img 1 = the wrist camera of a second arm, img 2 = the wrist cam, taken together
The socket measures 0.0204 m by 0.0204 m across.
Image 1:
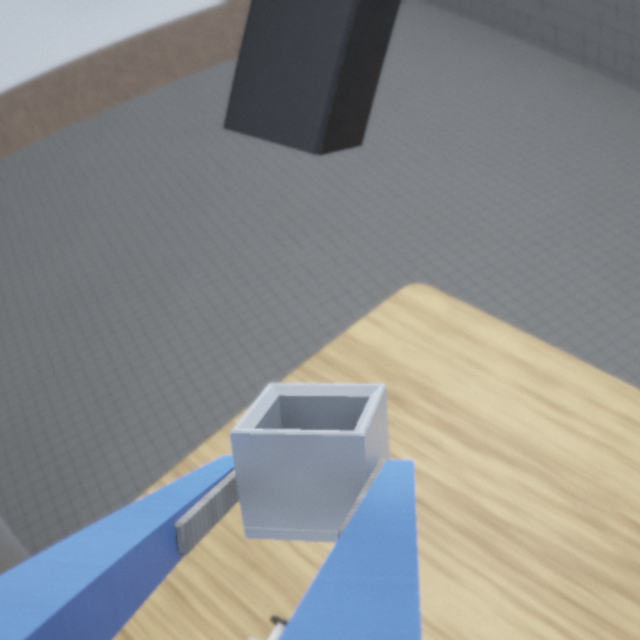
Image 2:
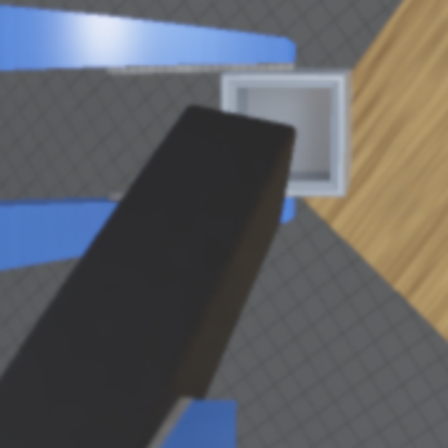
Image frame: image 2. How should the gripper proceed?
Swing the gripped beam's back end 5 degrees right and 16 degrees toward the top of the picture, pivoting on its leading end. Twist it 12 degrees counterclockwise, as seen from its back end. Move the gripped beam 2.8 mm right. Then push it straight in.

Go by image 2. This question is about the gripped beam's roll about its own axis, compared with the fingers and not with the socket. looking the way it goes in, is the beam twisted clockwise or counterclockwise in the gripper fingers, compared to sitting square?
clockwise

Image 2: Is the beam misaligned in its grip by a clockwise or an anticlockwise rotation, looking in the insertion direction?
Clockwise

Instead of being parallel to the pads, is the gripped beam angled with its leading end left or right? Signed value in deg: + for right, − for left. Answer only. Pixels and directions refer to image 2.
5
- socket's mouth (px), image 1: (311, 405)
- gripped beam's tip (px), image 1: (294, 136)
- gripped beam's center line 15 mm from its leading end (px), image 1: (313, 56)
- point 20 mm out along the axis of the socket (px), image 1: (304, 310)
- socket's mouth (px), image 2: (282, 135)
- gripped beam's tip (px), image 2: (233, 166)
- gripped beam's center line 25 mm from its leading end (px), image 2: (199, 227)
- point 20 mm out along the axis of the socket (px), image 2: (271, 144)
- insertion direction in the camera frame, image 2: [0.01, -0.28, 0.96]
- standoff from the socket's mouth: 53.7 mm
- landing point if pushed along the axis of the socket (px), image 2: (269, 137)
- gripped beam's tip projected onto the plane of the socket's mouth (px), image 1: (310, 411)
